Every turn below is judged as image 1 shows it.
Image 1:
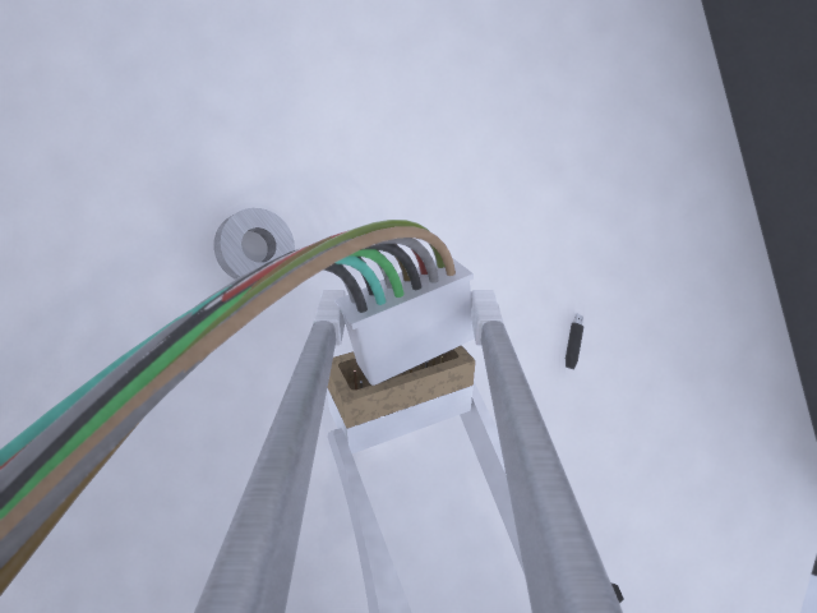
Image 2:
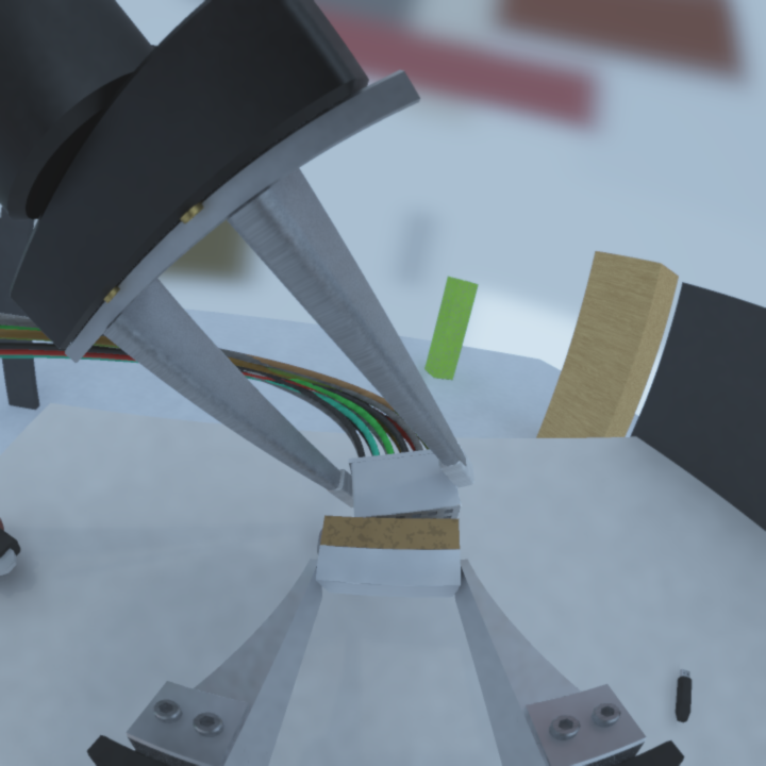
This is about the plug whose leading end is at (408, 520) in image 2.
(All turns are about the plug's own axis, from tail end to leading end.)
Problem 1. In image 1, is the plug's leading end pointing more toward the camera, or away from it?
Away

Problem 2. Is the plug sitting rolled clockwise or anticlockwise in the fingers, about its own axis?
Anticlockwise
